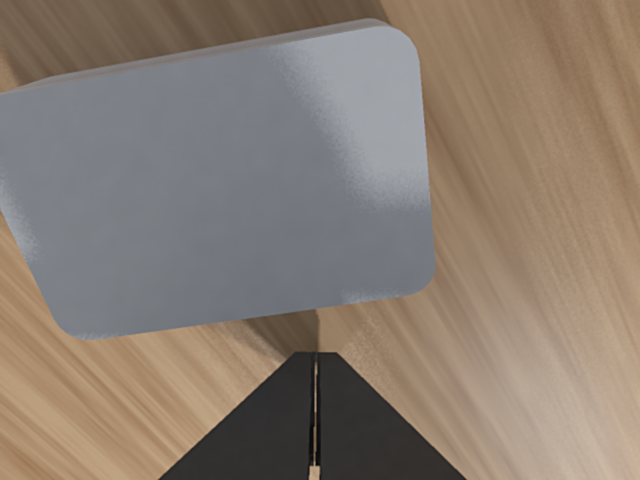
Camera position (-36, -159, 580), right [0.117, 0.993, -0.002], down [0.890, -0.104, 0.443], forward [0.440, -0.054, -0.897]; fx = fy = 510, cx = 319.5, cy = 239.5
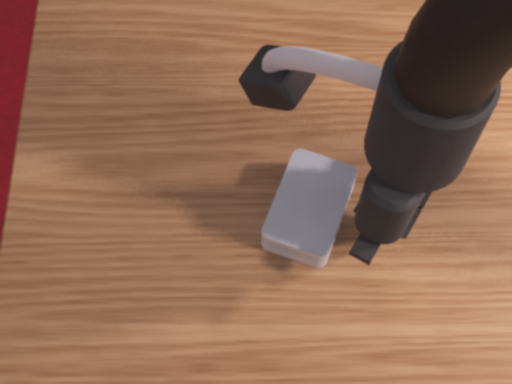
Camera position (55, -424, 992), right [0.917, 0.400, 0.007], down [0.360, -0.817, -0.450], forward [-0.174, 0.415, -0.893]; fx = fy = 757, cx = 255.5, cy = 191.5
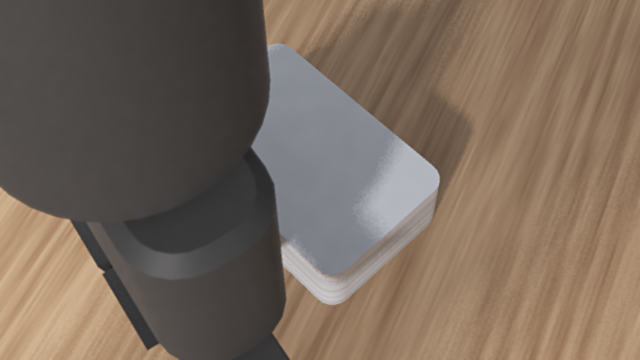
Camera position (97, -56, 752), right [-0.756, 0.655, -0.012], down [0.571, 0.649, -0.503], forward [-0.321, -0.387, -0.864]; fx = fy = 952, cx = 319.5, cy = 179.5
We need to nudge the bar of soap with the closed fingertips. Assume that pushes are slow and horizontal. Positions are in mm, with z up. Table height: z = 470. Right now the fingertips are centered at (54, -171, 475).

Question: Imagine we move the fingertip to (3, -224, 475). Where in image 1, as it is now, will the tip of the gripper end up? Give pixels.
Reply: (57, 216)

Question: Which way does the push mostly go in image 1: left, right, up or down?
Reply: left

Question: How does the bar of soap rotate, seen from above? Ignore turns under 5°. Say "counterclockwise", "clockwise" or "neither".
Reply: clockwise

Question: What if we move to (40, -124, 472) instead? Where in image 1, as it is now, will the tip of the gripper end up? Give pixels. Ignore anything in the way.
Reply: (496, 305)
